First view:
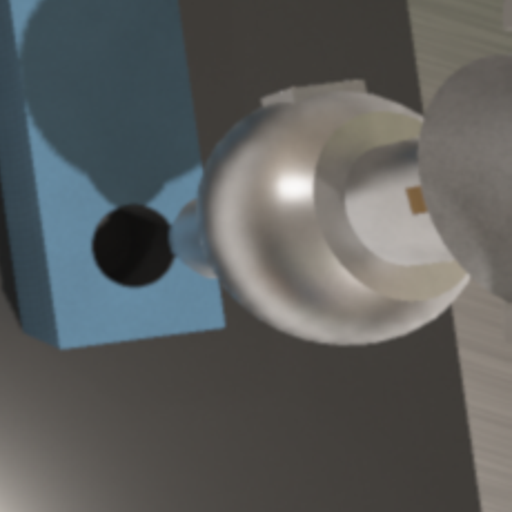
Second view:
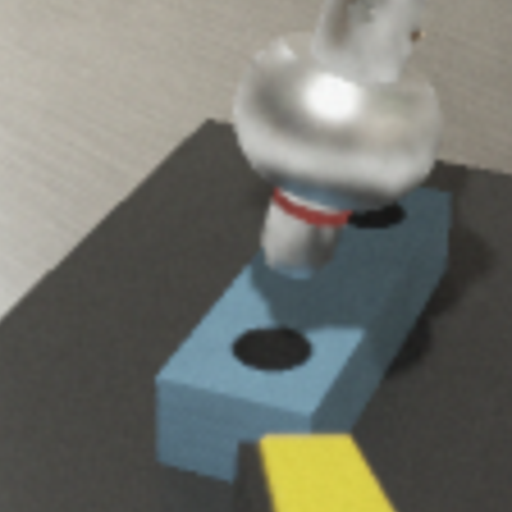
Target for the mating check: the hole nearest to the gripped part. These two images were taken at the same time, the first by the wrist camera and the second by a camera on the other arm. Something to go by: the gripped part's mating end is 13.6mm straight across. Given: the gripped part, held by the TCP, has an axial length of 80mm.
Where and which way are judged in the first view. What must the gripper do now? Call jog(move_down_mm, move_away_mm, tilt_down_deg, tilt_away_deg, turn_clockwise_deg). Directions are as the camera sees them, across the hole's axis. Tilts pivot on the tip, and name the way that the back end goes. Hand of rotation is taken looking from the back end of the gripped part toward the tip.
jog(2.6, -1.9, 12, -10, 0)
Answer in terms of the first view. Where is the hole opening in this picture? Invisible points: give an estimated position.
(134, 246)
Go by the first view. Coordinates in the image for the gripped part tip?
(194, 240)
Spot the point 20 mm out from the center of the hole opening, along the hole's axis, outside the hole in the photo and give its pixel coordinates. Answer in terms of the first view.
(187, 255)
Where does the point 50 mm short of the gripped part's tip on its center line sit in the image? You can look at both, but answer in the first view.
(466, 192)
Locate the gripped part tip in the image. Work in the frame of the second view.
(291, 265)
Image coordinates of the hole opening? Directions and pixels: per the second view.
(272, 348)
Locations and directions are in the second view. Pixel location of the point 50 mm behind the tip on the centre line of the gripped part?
(373, 7)
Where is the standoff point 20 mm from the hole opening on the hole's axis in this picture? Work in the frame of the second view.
(274, 254)
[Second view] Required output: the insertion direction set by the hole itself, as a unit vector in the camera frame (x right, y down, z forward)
[0.06, 0.85, 0.52]
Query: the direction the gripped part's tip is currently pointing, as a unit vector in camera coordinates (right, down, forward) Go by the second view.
[-0.22, 0.85, 0.48]
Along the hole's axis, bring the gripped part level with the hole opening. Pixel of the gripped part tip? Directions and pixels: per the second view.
(289, 346)
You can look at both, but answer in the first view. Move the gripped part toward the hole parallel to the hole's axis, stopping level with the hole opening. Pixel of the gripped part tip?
(147, 233)
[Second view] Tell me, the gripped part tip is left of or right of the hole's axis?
right
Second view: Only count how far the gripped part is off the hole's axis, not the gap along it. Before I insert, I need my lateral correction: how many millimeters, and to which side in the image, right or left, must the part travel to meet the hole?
3.1 mm, left
